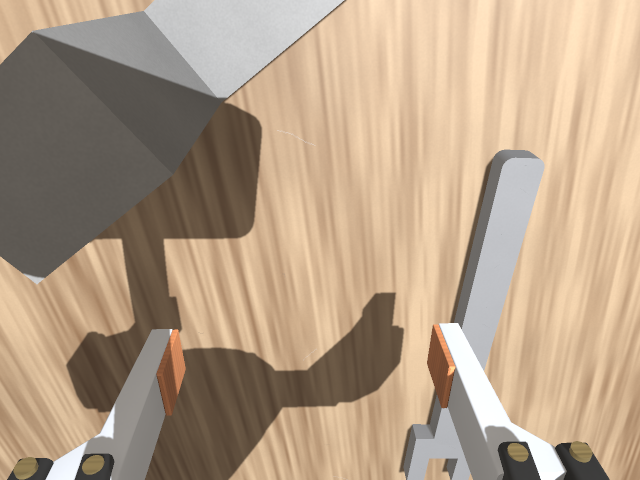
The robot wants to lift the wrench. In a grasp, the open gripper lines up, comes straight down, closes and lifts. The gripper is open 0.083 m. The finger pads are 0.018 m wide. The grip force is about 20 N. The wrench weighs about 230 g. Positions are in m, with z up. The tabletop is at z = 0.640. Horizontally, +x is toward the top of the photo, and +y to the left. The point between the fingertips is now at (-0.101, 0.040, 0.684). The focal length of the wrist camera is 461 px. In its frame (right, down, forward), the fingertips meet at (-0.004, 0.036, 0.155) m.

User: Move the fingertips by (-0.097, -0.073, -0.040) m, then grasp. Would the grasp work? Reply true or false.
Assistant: true

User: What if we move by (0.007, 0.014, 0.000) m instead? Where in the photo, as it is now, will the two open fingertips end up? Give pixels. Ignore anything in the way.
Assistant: (135, 333) and (389, 328)

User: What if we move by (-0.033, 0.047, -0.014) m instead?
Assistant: (81, 391) and (293, 386)
